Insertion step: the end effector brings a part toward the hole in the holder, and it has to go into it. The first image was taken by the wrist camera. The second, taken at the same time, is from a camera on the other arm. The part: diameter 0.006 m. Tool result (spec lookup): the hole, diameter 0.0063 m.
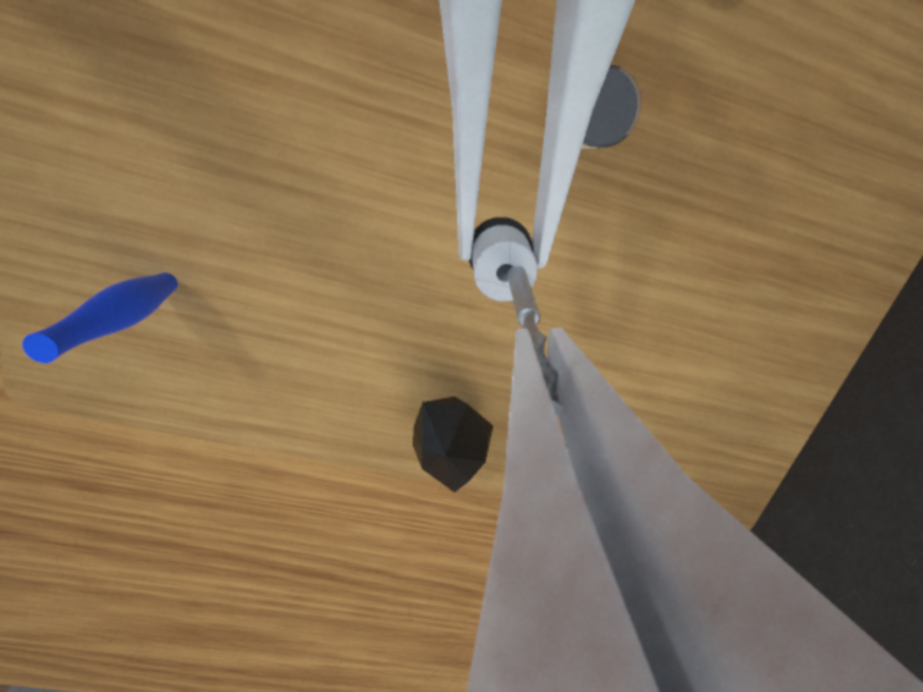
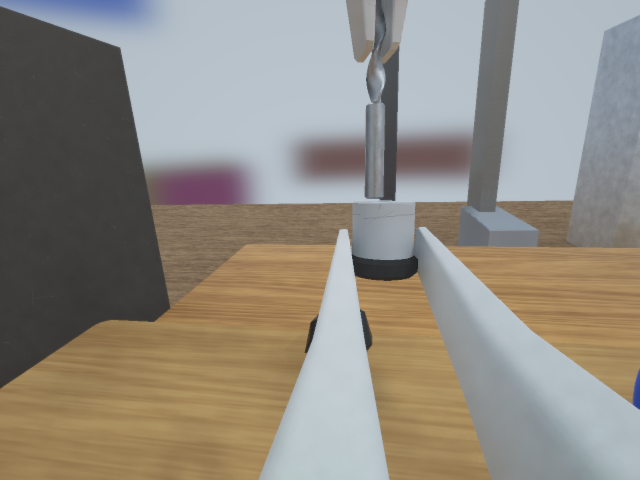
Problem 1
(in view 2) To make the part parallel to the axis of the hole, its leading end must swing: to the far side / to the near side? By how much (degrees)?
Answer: far side, 1°
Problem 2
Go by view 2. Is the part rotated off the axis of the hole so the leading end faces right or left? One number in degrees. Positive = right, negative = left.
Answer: 0
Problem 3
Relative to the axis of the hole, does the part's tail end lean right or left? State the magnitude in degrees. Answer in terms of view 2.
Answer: 0°
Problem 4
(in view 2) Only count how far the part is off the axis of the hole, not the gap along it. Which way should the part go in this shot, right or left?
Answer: It should go right.
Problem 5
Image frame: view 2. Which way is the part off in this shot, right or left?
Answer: It's off to the left.
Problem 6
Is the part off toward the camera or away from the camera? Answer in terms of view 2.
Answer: toward the camera
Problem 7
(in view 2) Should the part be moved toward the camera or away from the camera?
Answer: away from the camera
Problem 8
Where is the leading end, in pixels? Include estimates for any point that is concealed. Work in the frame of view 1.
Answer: (516, 273)
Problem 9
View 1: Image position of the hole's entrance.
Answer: (505, 273)
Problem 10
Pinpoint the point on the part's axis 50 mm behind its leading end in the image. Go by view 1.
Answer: (541, 362)
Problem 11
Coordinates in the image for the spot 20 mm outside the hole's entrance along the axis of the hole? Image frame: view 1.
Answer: (512, 300)
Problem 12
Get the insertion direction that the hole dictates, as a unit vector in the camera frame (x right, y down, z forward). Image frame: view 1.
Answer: [-0.02, -0.51, 0.86]
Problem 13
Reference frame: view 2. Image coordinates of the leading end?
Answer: (373, 198)
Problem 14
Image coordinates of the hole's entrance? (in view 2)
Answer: (383, 201)
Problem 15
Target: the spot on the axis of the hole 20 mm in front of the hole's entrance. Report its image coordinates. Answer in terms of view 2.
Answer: (384, 138)
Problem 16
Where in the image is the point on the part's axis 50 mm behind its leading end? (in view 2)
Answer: (376, 35)
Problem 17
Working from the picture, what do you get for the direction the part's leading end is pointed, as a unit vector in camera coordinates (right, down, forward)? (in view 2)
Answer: [0.00, 0.99, 0.12]
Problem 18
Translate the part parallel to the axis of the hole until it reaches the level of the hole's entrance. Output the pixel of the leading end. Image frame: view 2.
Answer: (373, 201)
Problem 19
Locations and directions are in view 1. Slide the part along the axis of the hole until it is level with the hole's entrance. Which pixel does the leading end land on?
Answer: (516, 272)
